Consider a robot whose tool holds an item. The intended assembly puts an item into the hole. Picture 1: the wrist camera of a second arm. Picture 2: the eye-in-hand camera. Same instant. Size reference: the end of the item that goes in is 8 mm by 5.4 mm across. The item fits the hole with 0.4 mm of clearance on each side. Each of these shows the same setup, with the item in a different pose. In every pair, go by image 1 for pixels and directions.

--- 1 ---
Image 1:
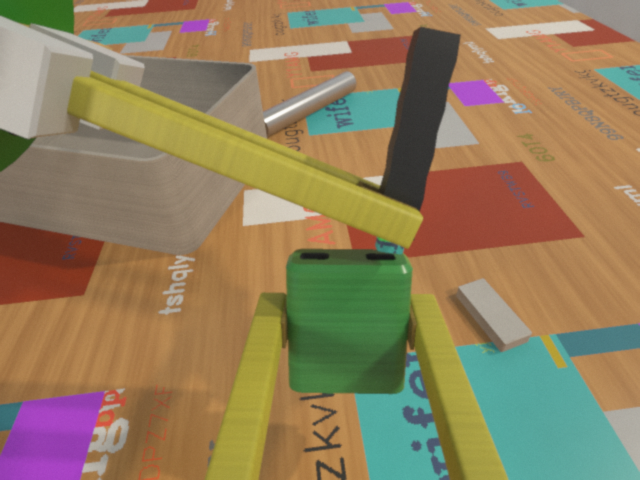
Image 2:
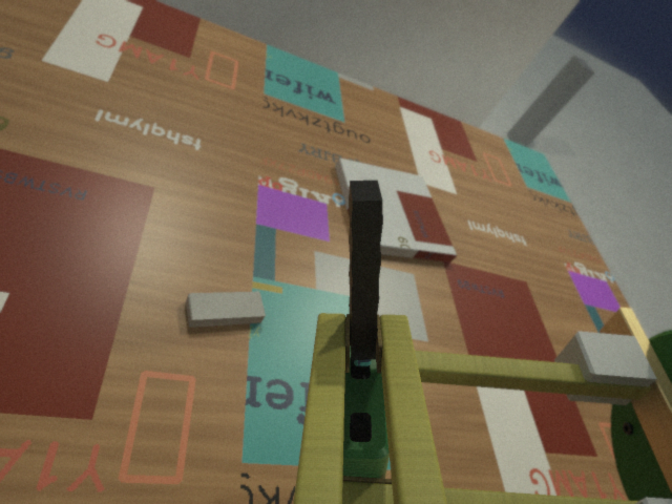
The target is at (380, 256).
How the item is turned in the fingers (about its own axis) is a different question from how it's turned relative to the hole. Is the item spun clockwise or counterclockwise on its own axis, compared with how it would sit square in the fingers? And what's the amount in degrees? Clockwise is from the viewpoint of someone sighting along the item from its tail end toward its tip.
Counterclockwise, 4°
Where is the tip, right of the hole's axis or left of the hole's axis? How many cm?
Right, 0.2 cm
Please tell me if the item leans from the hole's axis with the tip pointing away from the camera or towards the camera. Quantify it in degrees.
Towards, 2°
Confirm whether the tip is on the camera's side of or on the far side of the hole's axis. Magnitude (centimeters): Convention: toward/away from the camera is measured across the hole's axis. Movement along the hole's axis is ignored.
0.0 cm
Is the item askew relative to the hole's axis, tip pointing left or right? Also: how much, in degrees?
Left, 9°
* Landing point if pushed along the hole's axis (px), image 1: (388, 257)
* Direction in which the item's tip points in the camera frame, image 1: [-0.16, 0.94, 0.29]

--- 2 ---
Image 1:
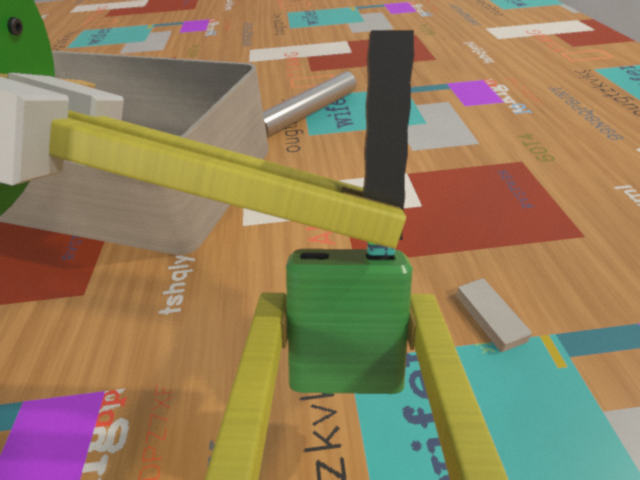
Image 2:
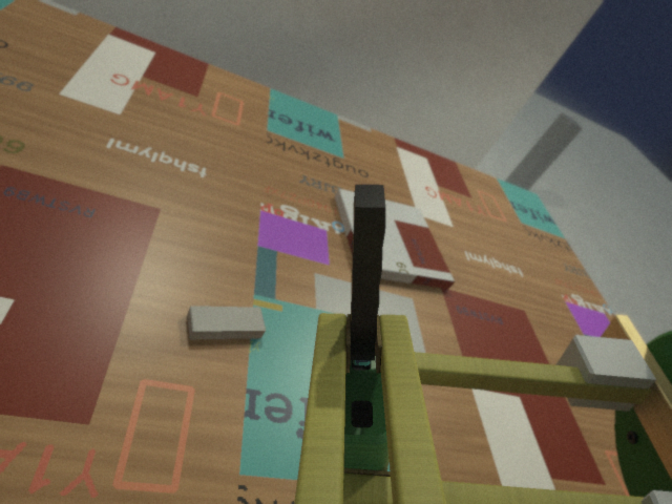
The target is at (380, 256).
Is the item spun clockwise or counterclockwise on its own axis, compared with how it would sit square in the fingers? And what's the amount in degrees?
0°
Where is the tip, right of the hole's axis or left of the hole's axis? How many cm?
0.0 cm
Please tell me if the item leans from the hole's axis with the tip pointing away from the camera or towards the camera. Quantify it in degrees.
0°
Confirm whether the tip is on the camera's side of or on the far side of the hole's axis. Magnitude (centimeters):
0.0 cm
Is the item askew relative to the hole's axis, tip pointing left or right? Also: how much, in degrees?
0°
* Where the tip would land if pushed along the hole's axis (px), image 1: (380, 256)
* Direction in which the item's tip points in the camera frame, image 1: [0.00, 0.95, 0.31]

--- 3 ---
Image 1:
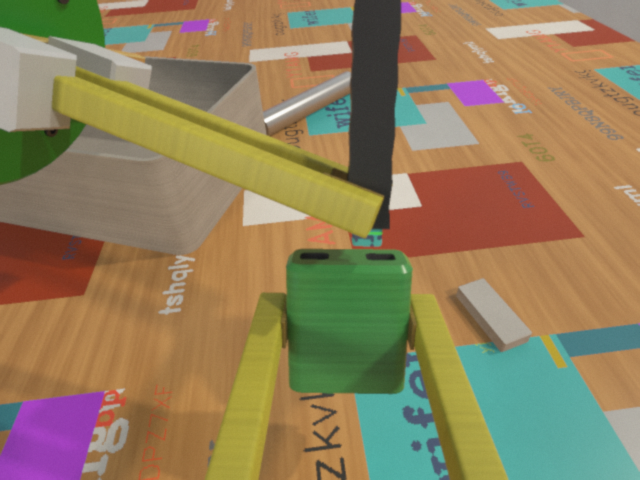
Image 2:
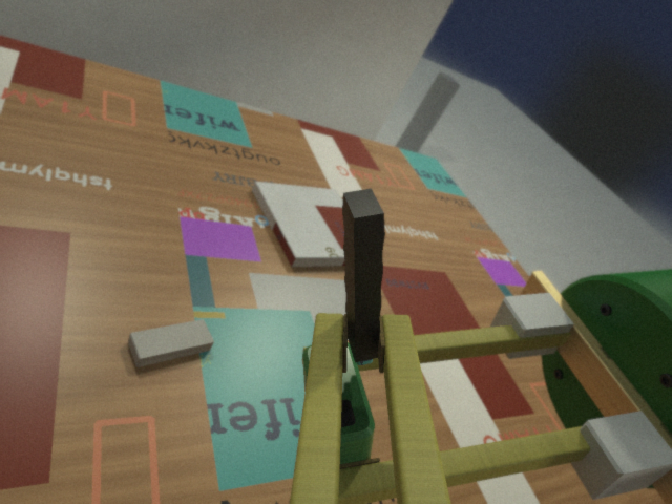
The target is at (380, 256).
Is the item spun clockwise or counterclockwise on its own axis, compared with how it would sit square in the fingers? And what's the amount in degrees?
Counterclockwise, 15°
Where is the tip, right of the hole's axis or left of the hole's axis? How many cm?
Left, 0.4 cm
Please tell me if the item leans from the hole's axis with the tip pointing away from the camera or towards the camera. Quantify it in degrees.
Towards, 3°
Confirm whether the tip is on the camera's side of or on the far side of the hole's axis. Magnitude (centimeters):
Camera's side, 1.0 cm
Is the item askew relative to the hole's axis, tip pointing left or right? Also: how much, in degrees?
0°
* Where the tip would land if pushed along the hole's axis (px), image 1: (365, 268)
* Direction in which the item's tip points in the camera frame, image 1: [-0.01, 0.96, 0.27]
